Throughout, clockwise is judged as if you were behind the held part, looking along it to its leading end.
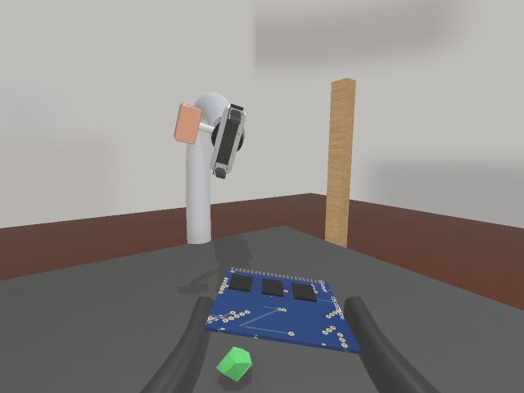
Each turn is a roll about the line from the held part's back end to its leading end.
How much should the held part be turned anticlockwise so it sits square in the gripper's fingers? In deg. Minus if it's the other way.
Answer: 8

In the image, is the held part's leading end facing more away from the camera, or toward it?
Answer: Away
